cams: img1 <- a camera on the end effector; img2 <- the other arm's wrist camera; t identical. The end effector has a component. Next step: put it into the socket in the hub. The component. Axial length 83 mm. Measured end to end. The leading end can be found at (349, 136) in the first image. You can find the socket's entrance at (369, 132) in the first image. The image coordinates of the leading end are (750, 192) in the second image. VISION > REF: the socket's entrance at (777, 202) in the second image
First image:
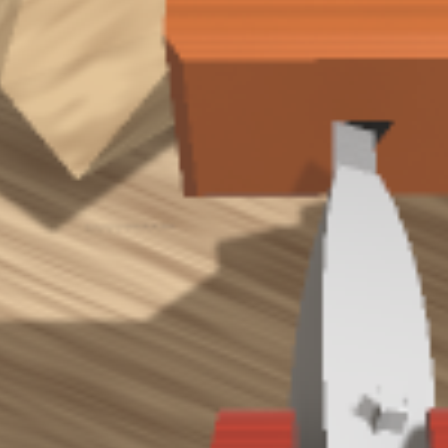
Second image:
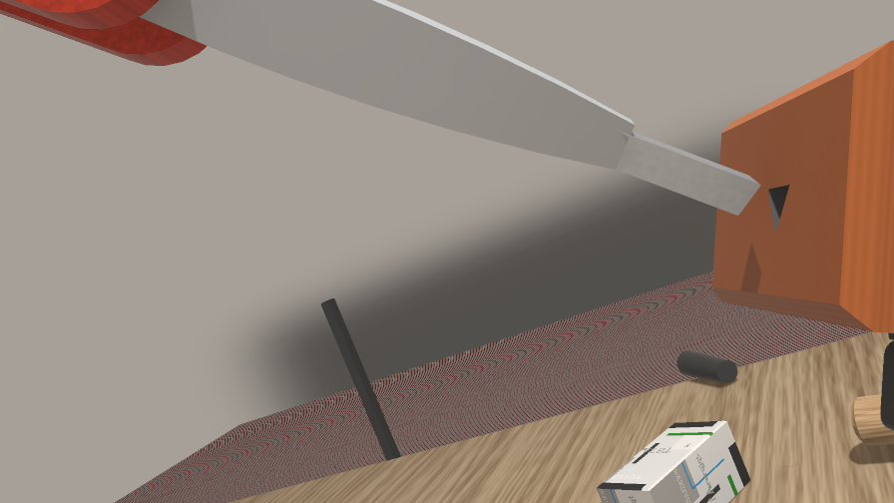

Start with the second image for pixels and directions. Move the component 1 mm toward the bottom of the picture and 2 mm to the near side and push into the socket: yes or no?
No. Tilt the component's back end 17° toward the bottom of the picture, pivoting on its leading end. Turn it 18° counterclockwise, as seen from its back end. Then make that move, and push it straight in.
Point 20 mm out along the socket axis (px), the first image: (374, 272)
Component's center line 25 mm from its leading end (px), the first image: (353, 250)
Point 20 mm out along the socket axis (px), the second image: (559, 190)
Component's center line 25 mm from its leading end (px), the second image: (503, 98)
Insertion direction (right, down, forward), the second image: [1.00, 0.06, -0.04]
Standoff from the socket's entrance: 2 mm
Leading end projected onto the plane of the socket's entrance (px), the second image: (769, 193)
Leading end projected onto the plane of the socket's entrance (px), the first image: (349, 124)
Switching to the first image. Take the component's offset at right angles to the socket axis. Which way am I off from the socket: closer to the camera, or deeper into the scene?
Closer to the camera.
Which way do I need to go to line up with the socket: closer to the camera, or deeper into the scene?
Deeper into the scene.
